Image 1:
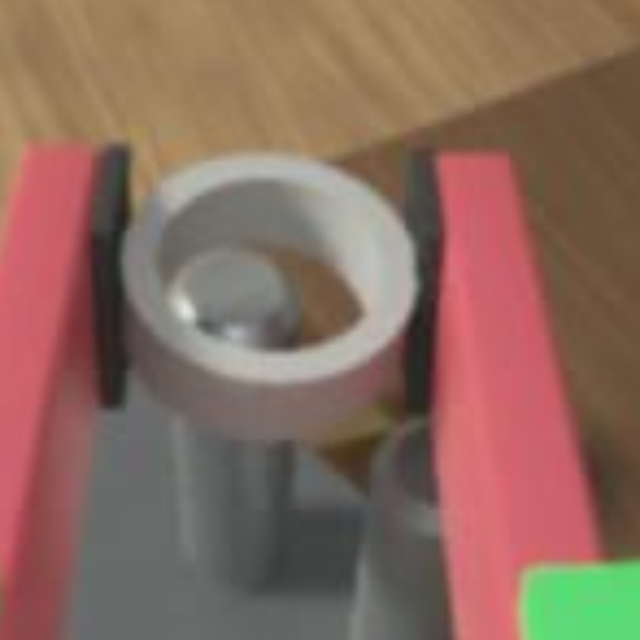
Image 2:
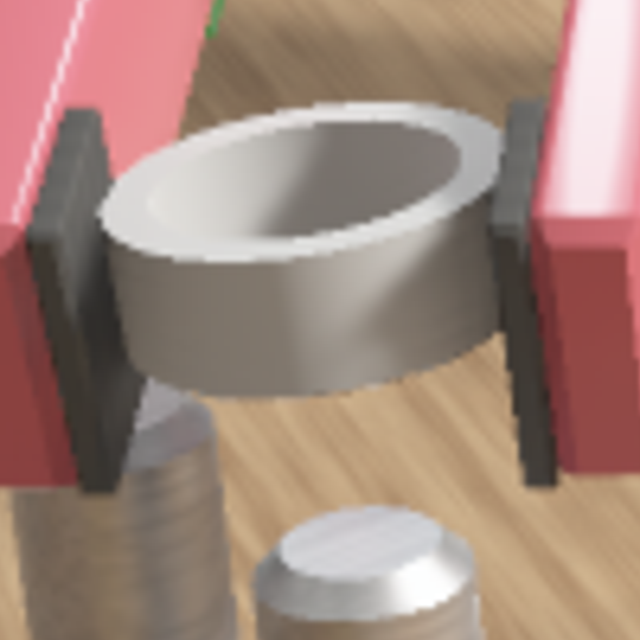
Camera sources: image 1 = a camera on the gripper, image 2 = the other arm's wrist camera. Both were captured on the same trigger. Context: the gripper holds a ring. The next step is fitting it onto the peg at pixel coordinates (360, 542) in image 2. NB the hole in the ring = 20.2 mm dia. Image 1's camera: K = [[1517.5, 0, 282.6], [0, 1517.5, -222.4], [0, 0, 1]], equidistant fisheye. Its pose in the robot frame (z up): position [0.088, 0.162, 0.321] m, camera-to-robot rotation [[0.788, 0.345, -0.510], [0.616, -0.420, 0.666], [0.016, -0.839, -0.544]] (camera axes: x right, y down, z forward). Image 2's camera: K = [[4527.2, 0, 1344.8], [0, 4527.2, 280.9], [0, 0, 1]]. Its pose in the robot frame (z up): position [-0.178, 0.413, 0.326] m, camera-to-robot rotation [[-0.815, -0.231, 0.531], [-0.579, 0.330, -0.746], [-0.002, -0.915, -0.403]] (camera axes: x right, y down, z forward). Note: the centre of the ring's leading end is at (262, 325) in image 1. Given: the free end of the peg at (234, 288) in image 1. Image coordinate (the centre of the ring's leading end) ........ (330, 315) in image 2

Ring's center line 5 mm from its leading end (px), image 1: (266, 293)
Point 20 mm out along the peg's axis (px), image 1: (233, 160)
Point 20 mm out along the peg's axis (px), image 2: (332, 257)
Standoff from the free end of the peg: 10 mm
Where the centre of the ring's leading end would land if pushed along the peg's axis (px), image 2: (345, 458)
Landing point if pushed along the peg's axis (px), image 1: (261, 386)
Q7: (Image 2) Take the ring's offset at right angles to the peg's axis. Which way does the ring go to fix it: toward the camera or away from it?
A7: Toward the camera, 13 mm.
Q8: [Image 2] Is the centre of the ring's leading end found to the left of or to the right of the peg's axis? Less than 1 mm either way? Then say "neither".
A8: neither
